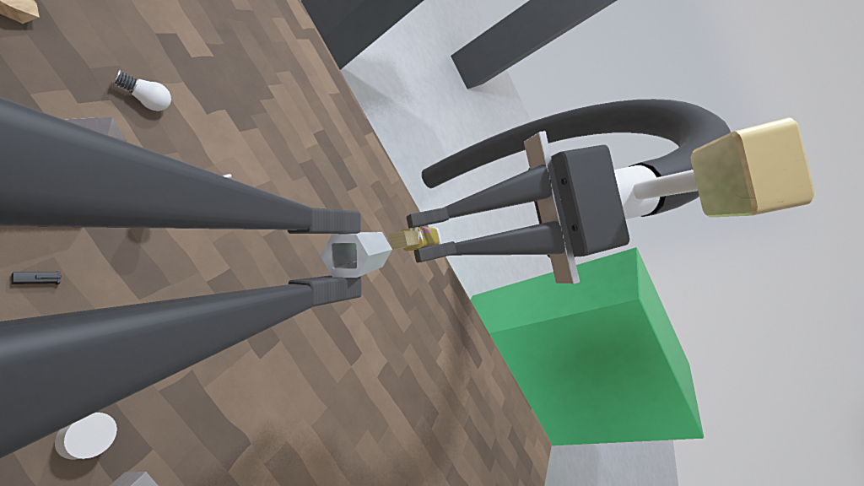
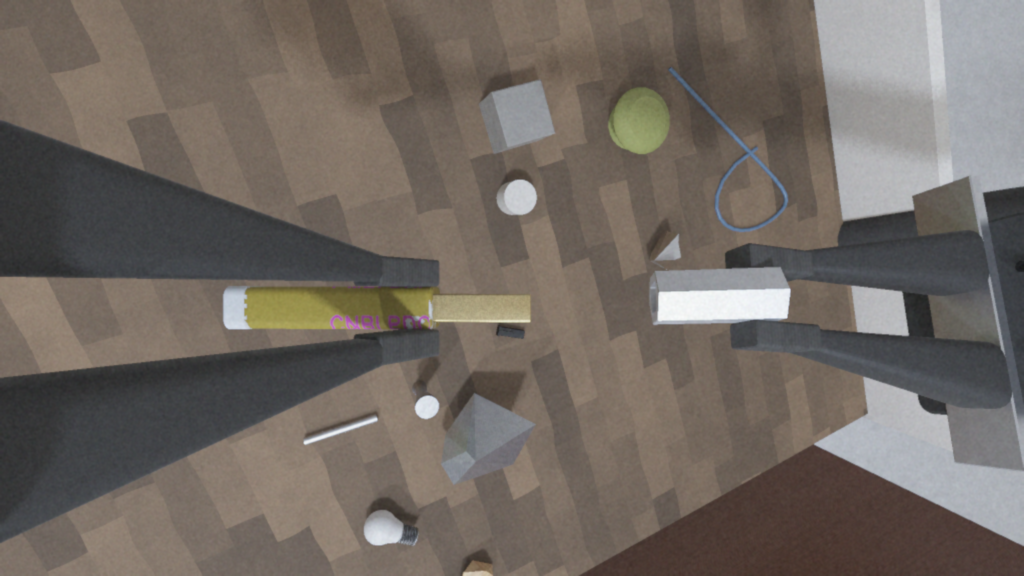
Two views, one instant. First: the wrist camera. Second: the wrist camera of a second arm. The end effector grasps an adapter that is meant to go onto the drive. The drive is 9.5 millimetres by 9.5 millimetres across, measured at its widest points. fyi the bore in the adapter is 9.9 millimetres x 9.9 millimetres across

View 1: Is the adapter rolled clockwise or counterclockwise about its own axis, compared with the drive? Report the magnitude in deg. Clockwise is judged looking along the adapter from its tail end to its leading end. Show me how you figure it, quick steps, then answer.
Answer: Across its leading end, its midline runs from (372, 232) to (373, 266)
Matched to the drive, that would run from (369, 232) to (376, 266)
So it's rolled about 12° clockwise
So: clockwise, 12 deg

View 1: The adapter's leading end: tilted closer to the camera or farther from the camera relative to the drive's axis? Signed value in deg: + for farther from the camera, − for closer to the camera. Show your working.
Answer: If it were straight, the adapter would be seen about 19° from end-on
It's seen about 16° from end-on
Its tail end leans 19 - 16 = 3° closer to the camera, so its leading end points farther from the camera
So: 3

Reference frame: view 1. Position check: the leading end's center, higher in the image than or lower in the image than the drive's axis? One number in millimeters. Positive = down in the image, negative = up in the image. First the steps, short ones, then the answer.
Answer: Leading end at (372, 249), drive at (398, 240)
Gap along the axis ≈ 42.0 mm
Pushed straight on, it lands at (396, 246)
Its miss has a component of 5.9 px down in the image
Scale that way ≈ 1.71 px/mm
Offset = 5.9 / 1.71 = 3.5 mm
So: 3.5

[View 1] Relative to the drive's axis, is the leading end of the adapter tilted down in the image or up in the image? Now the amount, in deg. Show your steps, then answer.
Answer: Leading end at (372, 249)
30 mm back along its center line: (352, 254)
If it were straight, that would be at (348, 252)
The difference has a component of 1.6 px down in the image
At about 2.45 px/mm, that's 1.6 / 2.45 = 0.7 mm
Its tail end leans asin(0.7 / 30) = 1° that way, so its leading end points up in the image
So: up, 1 deg

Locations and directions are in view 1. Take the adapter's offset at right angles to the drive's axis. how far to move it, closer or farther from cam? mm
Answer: closer, 1.3 mm

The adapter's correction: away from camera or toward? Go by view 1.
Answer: Toward the camera.

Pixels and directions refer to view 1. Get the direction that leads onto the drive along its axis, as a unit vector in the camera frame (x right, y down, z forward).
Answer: [0.19, -0.03, 0.98]

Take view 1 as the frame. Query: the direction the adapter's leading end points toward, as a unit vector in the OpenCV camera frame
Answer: [0.13, -0.04, 0.99]

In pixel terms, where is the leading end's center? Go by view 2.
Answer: (653, 298)

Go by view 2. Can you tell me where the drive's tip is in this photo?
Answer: (530, 307)

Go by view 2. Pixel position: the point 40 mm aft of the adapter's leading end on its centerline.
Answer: (777, 295)

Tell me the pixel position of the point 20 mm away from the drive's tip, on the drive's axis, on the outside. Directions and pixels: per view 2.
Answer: (589, 307)

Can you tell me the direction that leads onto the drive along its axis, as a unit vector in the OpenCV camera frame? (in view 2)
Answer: [-1.00, 0.00, 0.07]

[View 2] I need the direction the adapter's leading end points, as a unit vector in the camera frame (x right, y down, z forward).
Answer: [-0.99, 0.03, 0.12]

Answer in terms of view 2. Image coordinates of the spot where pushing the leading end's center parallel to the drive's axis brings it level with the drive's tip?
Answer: (530, 298)

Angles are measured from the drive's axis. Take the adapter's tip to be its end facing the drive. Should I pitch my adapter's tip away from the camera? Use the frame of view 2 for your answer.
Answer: No.

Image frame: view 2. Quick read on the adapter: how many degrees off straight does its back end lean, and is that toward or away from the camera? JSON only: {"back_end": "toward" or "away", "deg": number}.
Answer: {"back_end": "toward", "deg": 3}
